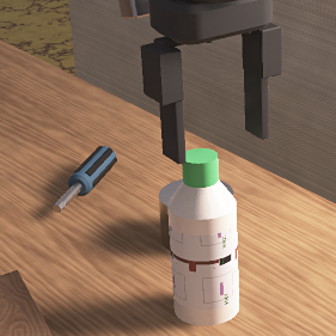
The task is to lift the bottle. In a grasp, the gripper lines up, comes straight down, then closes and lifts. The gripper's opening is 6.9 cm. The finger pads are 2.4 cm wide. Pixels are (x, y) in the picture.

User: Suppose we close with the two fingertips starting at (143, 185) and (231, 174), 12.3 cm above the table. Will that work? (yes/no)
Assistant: yes
